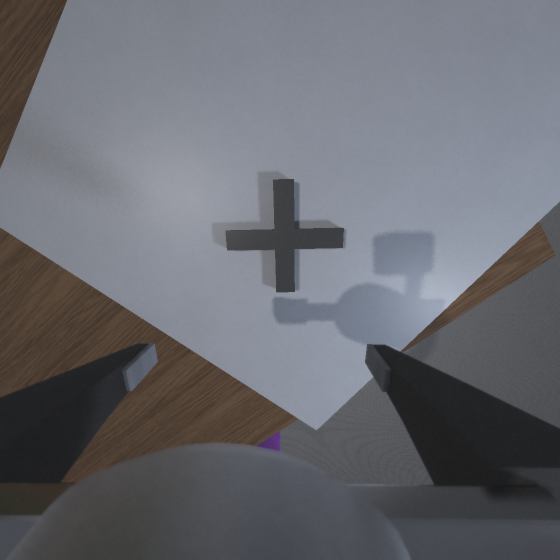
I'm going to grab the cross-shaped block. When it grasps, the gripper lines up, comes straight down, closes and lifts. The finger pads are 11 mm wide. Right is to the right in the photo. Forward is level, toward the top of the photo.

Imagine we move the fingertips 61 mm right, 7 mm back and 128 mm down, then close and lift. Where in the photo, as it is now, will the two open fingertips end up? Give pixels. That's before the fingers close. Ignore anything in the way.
(281, 288) and (376, 288)

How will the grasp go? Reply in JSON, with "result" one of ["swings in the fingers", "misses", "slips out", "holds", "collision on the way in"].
{"result": "collision on the way in"}
